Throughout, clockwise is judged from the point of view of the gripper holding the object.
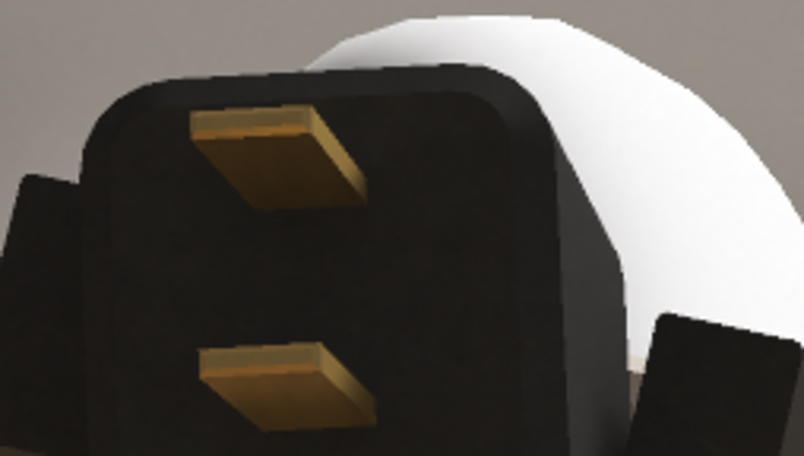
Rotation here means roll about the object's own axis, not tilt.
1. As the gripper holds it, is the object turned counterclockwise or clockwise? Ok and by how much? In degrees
15.9 degrees clockwise
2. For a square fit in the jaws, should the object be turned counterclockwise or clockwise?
Counterclockwise
